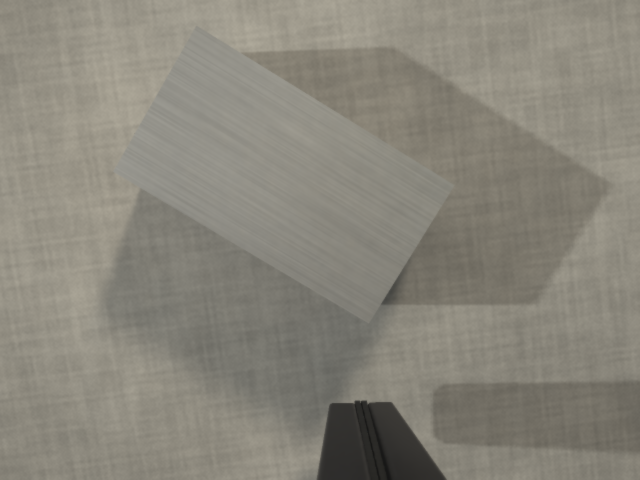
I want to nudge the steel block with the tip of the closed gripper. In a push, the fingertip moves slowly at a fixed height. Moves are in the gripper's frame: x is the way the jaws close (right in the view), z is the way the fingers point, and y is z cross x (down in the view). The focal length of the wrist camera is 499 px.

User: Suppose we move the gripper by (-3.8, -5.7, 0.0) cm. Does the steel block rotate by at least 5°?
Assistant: Yes.

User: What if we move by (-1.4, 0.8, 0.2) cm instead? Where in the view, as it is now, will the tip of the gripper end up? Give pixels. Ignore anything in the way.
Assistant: (300, 463)
